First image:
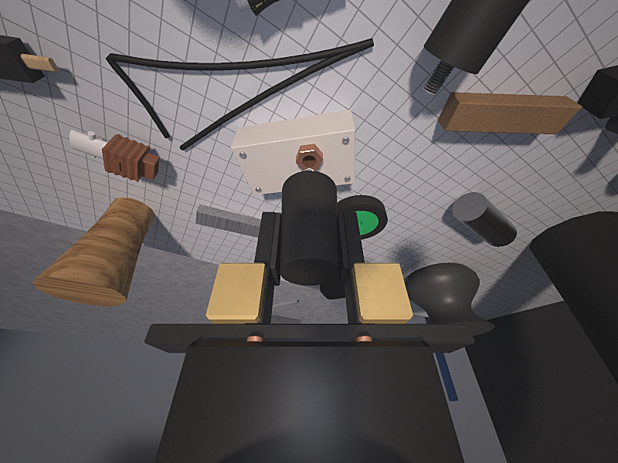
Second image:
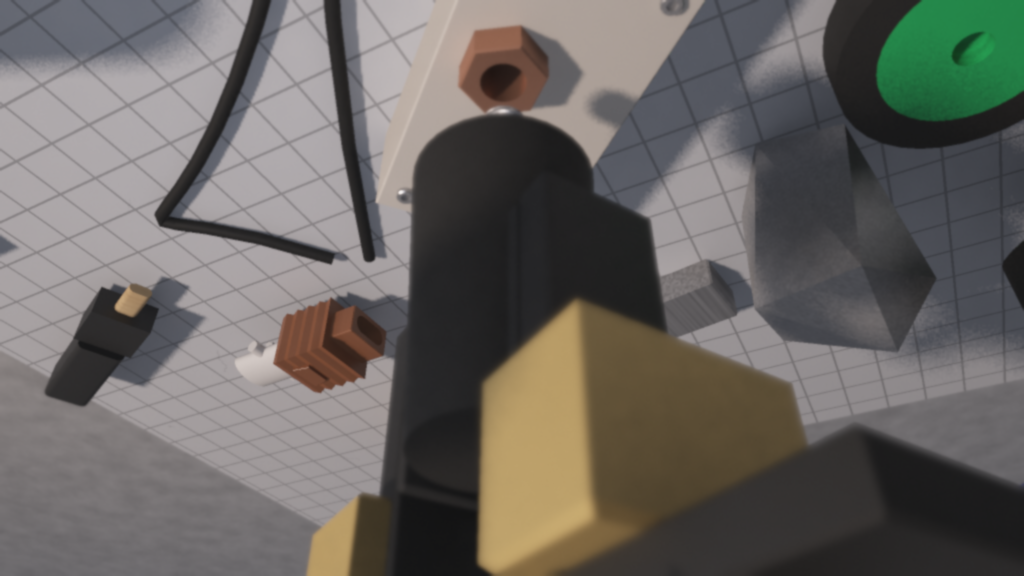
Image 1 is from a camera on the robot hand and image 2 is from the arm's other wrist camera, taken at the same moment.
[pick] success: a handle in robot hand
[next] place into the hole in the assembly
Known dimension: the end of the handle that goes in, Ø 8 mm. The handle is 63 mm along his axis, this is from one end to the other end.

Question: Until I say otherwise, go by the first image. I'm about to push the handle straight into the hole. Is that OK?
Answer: Yes. It's lined up and straight, so push it straight in.
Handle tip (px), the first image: [309, 173]
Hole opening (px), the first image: [309, 161]
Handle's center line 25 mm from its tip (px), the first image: [309, 205]
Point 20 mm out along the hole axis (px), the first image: [309, 184]
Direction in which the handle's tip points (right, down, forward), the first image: [0.00, -0.78, 0.62]
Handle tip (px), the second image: [503, 122]
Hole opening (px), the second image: [503, 83]
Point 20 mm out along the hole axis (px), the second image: [502, 158]
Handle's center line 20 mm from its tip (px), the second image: [503, 205]
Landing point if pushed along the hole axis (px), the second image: [504, 83]
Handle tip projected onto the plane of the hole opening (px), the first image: [309, 161]
